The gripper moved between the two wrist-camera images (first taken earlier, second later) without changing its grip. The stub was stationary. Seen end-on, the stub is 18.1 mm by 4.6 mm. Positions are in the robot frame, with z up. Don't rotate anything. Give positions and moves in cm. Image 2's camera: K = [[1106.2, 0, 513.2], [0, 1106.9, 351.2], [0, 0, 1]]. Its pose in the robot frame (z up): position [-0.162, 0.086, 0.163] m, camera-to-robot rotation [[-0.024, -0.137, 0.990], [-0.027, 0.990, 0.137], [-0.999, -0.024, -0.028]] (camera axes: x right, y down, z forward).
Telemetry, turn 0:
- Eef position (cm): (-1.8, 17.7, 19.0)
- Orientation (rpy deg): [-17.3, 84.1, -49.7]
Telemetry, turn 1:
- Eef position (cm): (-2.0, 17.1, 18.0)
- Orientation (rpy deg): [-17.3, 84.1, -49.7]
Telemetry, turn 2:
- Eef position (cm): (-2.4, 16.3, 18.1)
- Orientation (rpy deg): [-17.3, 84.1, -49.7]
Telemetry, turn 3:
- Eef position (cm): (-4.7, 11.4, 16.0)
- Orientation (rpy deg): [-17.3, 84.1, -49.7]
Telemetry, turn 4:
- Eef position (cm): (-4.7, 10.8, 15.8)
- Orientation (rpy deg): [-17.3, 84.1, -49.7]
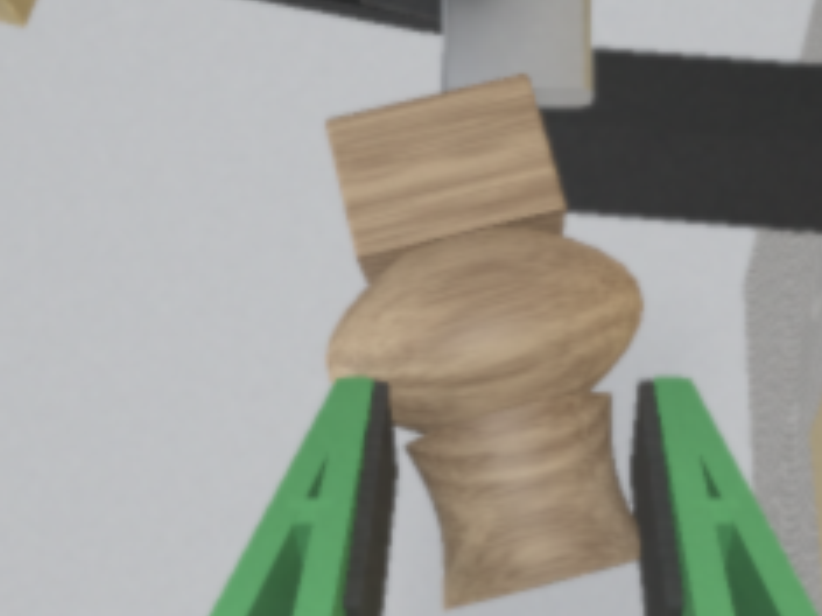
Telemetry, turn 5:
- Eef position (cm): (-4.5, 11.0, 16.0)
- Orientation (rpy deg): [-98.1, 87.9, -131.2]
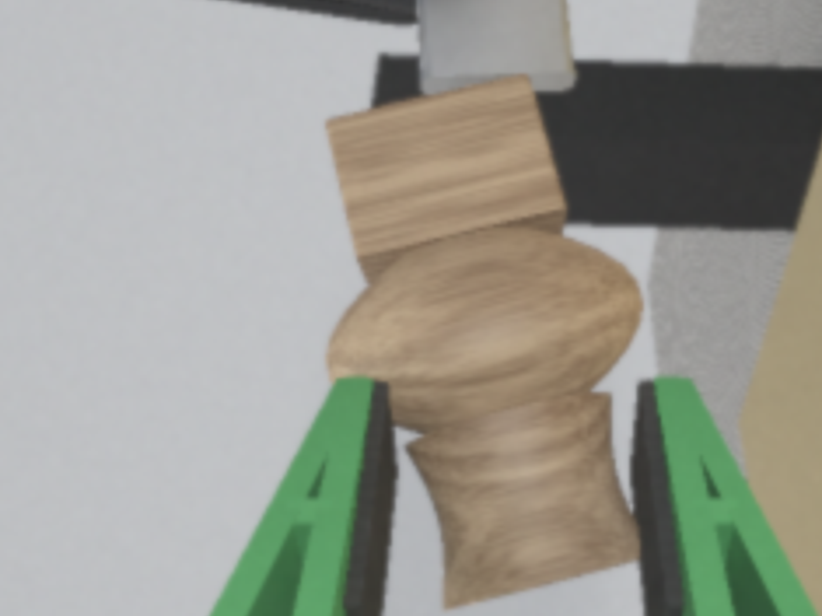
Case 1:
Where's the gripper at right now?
(-4.5, 11.0, 16.0)
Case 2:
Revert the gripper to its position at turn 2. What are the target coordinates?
(-2.4, 16.3, 18.1)
